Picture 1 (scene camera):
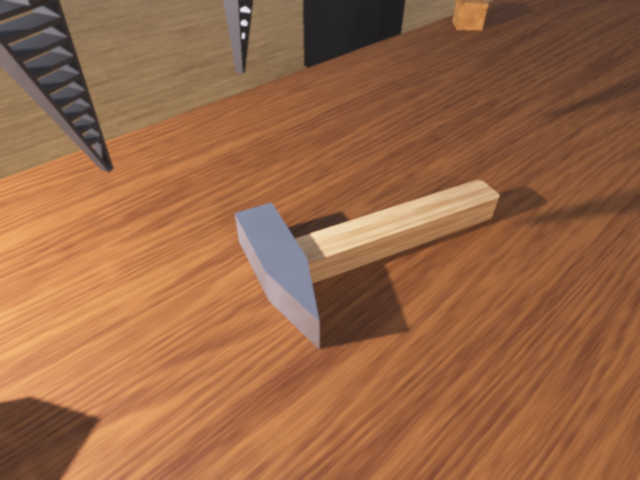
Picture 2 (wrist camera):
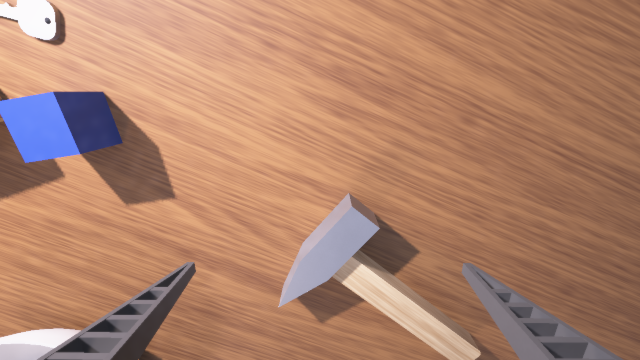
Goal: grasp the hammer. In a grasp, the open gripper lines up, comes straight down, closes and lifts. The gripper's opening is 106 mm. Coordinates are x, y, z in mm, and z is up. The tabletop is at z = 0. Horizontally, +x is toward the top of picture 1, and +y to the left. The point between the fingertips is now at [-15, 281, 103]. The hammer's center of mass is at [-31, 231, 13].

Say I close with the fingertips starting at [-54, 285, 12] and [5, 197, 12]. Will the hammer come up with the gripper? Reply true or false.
true
